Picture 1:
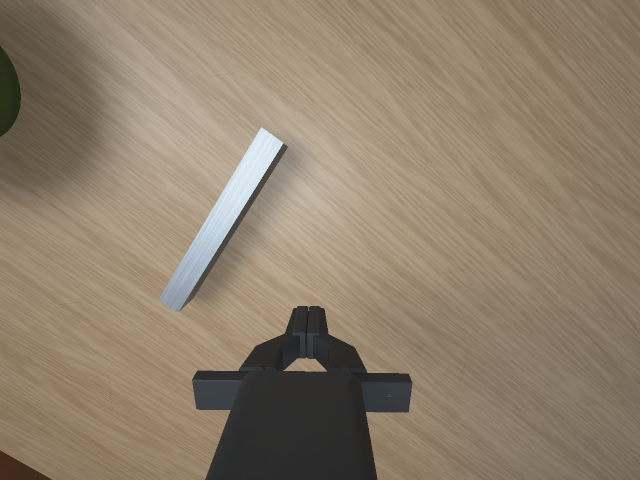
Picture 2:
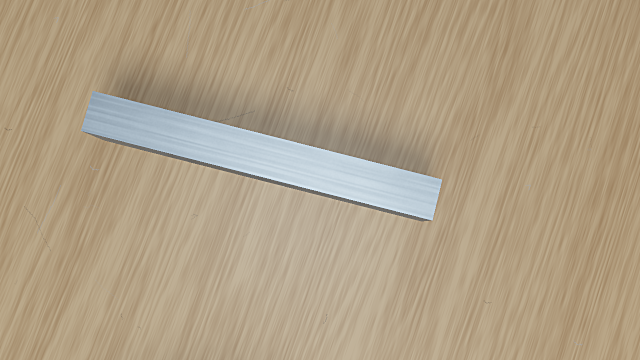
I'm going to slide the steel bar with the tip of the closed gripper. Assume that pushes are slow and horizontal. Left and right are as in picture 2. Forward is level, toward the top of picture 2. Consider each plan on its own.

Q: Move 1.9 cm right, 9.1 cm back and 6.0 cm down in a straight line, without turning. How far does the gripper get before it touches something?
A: About 8.5 cm

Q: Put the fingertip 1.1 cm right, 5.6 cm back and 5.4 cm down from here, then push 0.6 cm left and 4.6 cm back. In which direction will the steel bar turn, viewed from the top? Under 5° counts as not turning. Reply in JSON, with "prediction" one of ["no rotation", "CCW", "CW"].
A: {"prediction": "CW"}

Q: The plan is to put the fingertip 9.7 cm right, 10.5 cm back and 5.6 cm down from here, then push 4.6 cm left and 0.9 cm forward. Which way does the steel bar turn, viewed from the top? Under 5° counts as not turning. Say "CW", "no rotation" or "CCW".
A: no rotation

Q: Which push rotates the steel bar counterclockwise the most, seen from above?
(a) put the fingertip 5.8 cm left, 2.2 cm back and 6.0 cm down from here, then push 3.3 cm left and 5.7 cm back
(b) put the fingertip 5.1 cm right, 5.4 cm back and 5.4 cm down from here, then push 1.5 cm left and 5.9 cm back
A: (a)

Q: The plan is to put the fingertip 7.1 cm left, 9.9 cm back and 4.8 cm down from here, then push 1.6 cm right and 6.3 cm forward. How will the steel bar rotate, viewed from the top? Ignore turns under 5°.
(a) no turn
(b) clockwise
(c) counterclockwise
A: b

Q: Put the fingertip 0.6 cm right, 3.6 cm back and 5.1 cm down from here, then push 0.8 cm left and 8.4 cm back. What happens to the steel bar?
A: It slides, and turns clockwise by about 35° (seen from above).

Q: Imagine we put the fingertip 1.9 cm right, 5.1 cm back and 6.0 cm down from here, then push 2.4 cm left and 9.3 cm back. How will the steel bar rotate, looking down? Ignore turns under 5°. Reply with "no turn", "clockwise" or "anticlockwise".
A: clockwise

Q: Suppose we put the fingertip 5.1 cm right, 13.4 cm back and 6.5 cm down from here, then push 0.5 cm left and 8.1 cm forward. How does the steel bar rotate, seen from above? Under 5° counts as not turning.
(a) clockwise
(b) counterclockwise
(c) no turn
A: b

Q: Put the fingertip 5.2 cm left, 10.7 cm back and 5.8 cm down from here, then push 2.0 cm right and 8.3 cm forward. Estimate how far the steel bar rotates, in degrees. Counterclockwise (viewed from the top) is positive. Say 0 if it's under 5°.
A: -48
